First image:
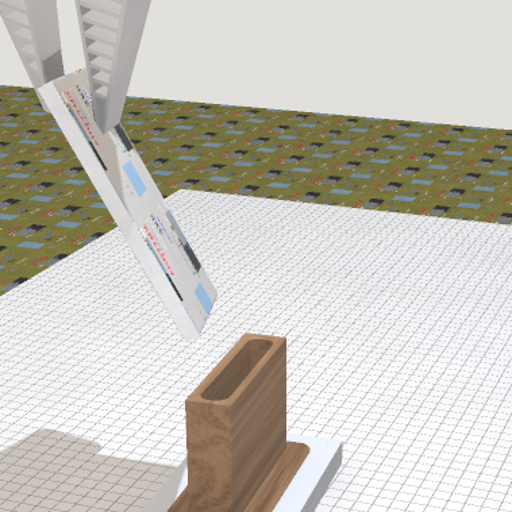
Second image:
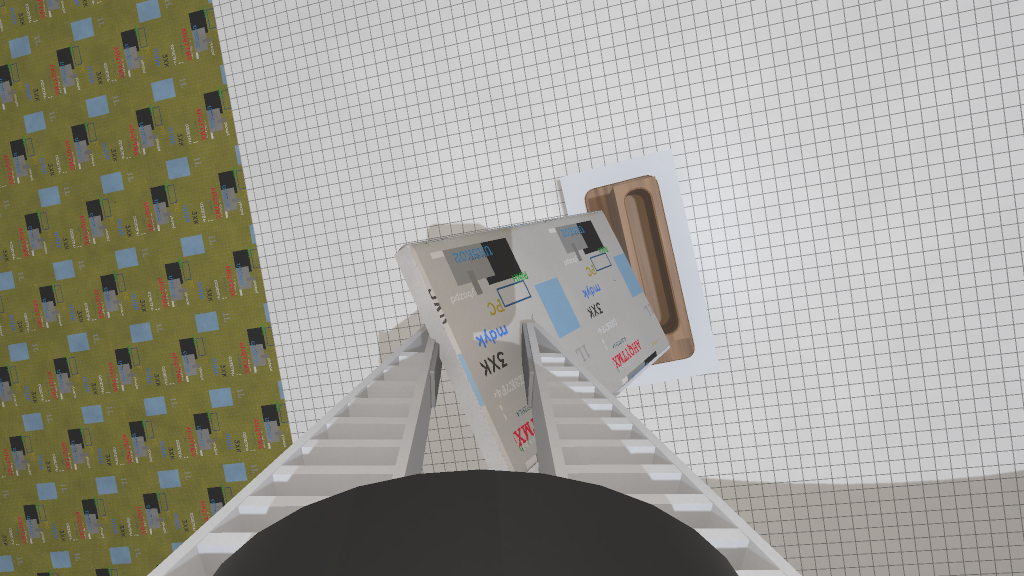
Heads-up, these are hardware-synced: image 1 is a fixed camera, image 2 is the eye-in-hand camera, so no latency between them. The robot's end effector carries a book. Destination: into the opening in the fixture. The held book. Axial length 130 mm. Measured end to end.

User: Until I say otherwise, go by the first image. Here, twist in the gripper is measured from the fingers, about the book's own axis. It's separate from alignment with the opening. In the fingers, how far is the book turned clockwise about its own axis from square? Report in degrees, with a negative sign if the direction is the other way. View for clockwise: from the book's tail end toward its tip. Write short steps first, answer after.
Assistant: Across its tip, its midline runs from [196, 320] to [209, 314]
Square in the fingers, that would run from [198, 318] to [207, 315]
So it's rolled about 34° anticlockwise
Answer: -34
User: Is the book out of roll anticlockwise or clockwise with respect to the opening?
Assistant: anticlockwise
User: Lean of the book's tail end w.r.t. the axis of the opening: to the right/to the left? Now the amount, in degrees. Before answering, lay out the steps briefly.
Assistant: Tip at [203, 317]
50 mm back along its center line: [151, 227]
If it were straight, that would be at [200, 218]
The difference has a component of 49.9 px to the left
At about 2.11 px/mm, that's 49.9 / 2.11 = 23.6 mm
Its tail end leans asin(23.6 / 50) = 28° that way, so its tip points to the right
Answer: 28 degrees left
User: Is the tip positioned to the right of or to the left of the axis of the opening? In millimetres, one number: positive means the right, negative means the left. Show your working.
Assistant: Tip at [203, 317], opening at [238, 367]
Gap along the axis ≈ 26.4 mm
Pushed straight in, it lands at [204, 366]
Its miss has a component of 34.1 px to the left
Scale that way ≈ 2.01 px/mm
Offset = 34.1 / 2.01 = 17.0 mm
Answer: -17.0
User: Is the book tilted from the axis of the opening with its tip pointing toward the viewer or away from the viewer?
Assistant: toward
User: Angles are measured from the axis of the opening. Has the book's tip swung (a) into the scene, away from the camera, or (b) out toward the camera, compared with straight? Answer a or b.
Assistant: b
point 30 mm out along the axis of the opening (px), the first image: [237, 310]
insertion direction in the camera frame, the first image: [-0.01, 0.90, 0.43]
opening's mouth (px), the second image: [652, 261]
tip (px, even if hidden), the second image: [629, 279]
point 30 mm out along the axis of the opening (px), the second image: [661, 263]
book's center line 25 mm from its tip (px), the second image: [607, 290]
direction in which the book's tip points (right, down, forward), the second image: [0.60, -0.19, 0.78]
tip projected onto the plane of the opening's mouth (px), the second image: [624, 276]
